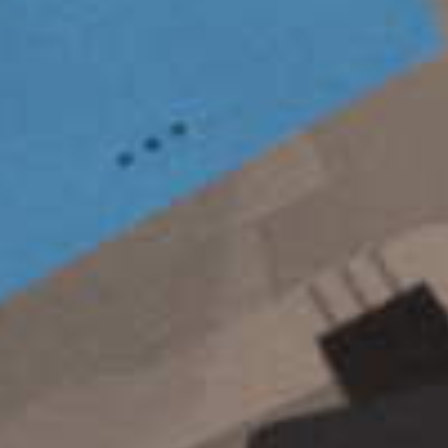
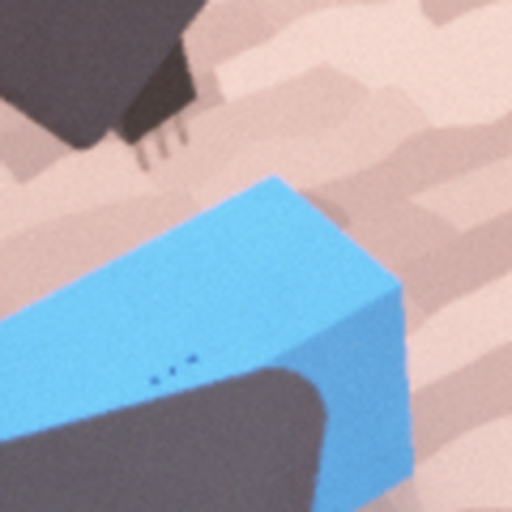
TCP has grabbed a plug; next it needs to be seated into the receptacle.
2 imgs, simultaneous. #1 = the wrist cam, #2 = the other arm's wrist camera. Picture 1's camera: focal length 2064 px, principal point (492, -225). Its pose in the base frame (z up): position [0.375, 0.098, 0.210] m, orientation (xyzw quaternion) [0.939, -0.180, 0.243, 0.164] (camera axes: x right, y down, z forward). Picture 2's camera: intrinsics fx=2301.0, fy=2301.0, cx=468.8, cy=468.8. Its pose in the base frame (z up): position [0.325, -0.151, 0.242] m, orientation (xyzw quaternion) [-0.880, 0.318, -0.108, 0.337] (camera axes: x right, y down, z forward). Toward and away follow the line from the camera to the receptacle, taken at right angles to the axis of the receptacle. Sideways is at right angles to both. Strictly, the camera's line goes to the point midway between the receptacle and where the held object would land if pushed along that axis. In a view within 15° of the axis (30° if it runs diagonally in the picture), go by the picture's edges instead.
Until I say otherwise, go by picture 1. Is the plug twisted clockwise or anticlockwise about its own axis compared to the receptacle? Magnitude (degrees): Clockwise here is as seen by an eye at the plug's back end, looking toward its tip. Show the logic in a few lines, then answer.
Across its tip, its midline runs from (306, 289) to (378, 252)
Matched to the receptacle, that would run from (306, 288) to (378, 253)
So it's rolled about 2° anticlockwise
Answer: 2° anticlockwise
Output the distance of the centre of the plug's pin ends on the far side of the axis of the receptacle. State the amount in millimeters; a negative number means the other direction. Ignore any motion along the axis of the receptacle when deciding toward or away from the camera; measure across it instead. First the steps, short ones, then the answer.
Picture 1: tip at (342, 270), receptacle at (152, 146)
Picture 2: tip at (165, 156), receptacle at (173, 369)
Let g be the gap along the axis, d the offset away from picture 1's camera, and s the offset downward in picture 1
s ≈ -3.1 mm
In picture 1 it looks 16.3 mm out along the axis: 0.53 g + 0.85 d + 0.01 s = 16.3
In picture 2 it looks 21.5 mm out along the axis: 0.7 g - 0.47 d - 0.53 s = 21.5
Solving: g = 29.1 mm, d = 1.1 mm
Answer: 1.1
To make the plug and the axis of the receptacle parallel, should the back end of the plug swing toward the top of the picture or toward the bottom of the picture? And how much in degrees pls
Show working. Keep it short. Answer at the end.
Tip at (342, 270)
10 mm back along its center line: (394, 354)
If it were straight, that would be at (409, 331)
The difference has a component of 25.9 px toward the bottom of the picture
At about 14.9 px/mm, that's 25.9 / 14.9 = 1.7 mm
Its back end leans asin(1.7 / 10) = 10° that way, so its tip points toward the top of the picture
Answer: 10° up
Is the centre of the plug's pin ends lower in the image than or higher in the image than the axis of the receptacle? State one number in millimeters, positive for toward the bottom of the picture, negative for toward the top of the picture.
-3.1
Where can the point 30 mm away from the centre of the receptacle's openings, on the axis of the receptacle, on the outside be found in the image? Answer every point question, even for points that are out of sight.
(310, 300)
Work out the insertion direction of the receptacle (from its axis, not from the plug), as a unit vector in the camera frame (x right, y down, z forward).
[-0.52, -0.22, 0.83]
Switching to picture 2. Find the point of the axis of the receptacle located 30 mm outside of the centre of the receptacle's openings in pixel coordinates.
(137, 163)
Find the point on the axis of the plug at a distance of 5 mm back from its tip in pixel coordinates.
(156, 124)
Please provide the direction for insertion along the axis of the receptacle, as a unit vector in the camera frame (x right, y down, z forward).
[0.02, 0.66, 0.75]
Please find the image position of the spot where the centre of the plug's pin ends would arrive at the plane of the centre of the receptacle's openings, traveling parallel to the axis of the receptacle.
(197, 355)
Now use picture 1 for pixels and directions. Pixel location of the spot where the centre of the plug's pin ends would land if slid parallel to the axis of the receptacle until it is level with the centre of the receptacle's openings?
(186, 126)
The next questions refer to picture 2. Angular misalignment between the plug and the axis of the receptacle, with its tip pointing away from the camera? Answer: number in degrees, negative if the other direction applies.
9
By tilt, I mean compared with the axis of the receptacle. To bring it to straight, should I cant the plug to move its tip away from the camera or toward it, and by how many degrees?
Tip toward the camera, 9°
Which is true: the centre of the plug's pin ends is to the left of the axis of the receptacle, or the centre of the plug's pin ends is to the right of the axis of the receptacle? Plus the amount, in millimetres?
2.9 mm right
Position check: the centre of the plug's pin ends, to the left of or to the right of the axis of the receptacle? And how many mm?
2.9 mm right
